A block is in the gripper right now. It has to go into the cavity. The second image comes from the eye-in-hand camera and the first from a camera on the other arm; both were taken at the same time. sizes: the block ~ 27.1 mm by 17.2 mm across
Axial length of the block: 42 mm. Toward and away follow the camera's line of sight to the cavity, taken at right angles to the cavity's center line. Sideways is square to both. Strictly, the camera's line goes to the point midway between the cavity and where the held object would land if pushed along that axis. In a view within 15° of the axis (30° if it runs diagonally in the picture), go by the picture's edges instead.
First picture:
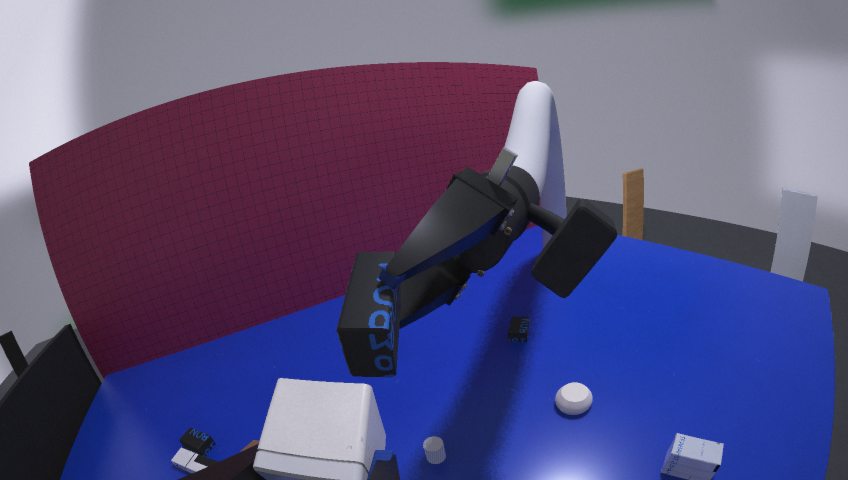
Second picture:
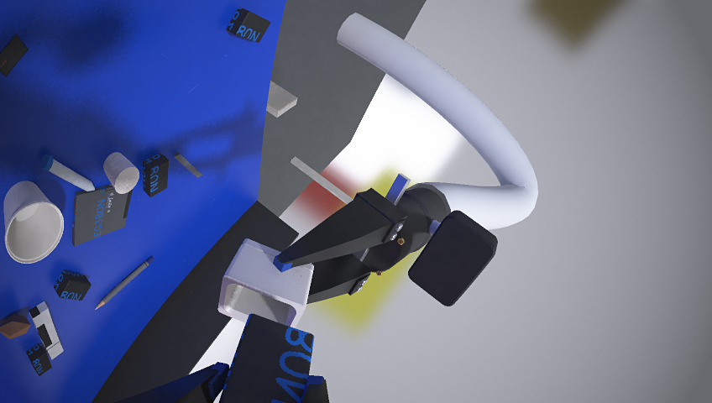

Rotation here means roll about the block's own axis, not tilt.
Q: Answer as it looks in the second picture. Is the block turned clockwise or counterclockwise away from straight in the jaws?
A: clockwise

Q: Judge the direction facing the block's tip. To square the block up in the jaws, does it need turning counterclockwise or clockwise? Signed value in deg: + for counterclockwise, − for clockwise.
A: -24

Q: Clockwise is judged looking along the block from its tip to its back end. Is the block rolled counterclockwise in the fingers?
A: yes

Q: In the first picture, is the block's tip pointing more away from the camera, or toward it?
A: toward

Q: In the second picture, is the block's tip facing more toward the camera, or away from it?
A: away

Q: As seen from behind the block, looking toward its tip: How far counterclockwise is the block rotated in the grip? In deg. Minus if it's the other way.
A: -24
